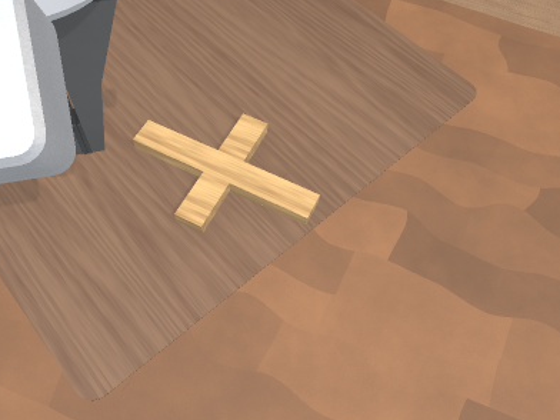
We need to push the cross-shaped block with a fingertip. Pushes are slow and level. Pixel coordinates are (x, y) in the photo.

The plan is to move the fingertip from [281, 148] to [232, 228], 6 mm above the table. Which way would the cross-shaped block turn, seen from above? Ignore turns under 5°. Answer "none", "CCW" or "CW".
CW
